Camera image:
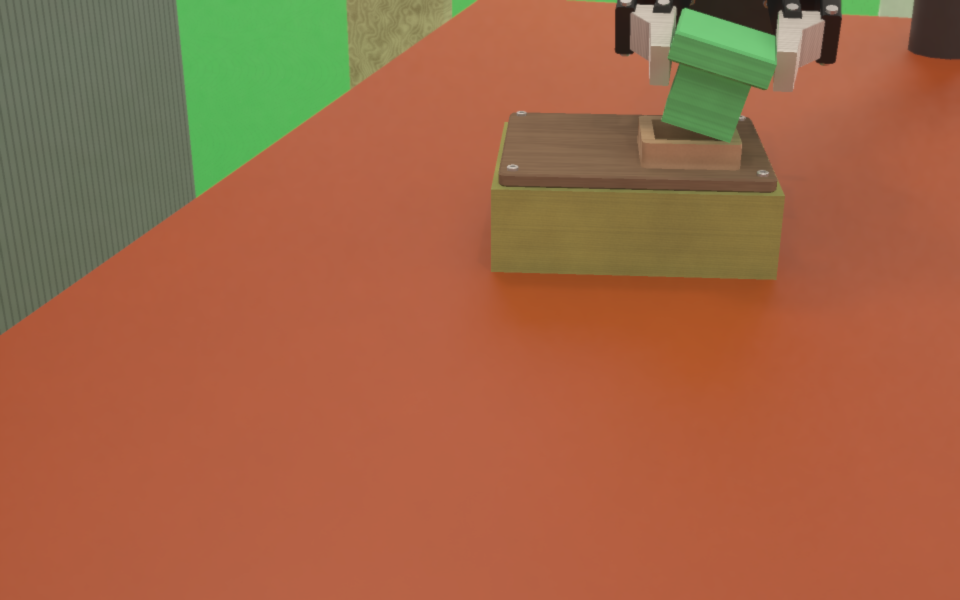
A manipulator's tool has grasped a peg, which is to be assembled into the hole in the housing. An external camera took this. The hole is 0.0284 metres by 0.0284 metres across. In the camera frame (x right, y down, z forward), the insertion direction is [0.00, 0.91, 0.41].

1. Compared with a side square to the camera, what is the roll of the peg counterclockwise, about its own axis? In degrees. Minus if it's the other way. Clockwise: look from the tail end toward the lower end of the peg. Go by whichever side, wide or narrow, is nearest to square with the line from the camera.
+3
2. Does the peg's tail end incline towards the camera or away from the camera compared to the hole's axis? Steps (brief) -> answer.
If it were straight, the peg would be seen about 74° from end-on
It's seen about 72° from end-on
Its tail end leans 74 - 72 = 2° towards the camera, so its lower end points away from the camera
Answer: Towards
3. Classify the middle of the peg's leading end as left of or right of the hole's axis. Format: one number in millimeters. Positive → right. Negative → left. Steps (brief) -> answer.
Lower end at (697, 120), hole at (688, 129)
Gap along the axis ≈ 4.3 mm
Pushed straight in, it lands at (696, 131)
Its miss has a component of 8.1 px right
Scale that way ≈ 2.52 px/mm
Offset = 8.1 / 2.52 = 3.2 mm
Answer: +3.2
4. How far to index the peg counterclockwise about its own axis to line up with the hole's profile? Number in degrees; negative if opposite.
+7
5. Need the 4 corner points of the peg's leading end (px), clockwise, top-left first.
(666, 99), (732, 120), (730, 143), (661, 121)
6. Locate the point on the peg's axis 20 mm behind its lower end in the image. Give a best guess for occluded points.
(714, 74)
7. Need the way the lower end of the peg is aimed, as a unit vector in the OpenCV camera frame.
[-0.25, 0.85, 0.47]
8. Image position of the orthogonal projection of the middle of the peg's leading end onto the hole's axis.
(689, 119)
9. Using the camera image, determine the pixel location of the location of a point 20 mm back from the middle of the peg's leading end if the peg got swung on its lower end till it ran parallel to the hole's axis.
(701, 71)
